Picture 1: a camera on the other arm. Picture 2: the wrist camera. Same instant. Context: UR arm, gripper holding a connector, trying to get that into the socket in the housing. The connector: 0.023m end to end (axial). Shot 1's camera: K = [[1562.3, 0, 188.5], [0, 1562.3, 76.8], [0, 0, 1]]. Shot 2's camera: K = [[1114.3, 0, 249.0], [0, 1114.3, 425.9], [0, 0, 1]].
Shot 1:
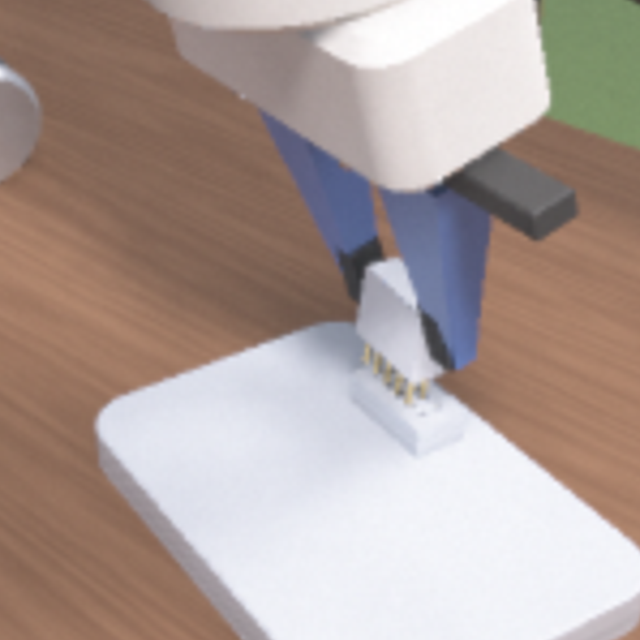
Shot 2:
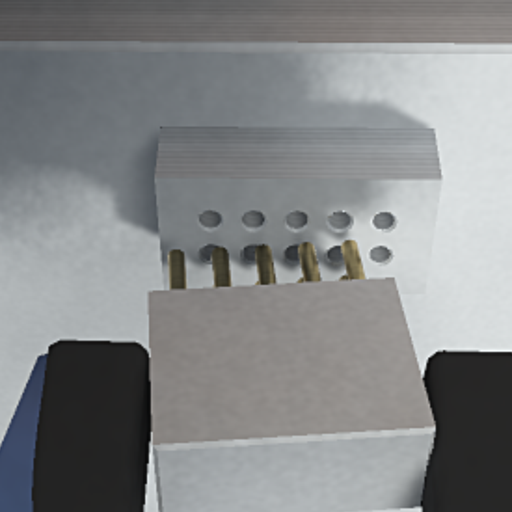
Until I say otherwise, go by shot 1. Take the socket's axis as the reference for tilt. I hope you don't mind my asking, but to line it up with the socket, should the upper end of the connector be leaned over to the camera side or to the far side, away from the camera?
Far side

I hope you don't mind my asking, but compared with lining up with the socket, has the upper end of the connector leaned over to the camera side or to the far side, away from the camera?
Camera side

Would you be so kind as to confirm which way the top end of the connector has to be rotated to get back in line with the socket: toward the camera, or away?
Away

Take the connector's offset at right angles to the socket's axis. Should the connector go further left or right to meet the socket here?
right

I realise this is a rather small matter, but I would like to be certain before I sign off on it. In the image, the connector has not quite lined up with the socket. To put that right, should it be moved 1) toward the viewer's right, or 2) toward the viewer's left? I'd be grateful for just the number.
1

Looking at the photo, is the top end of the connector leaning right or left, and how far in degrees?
Right, 6°

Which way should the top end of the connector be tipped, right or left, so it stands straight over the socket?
It should be tipped left.

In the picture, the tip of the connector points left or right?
left

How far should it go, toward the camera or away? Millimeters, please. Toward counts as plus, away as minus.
+1.1 mm

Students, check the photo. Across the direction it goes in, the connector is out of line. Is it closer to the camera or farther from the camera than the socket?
Farther
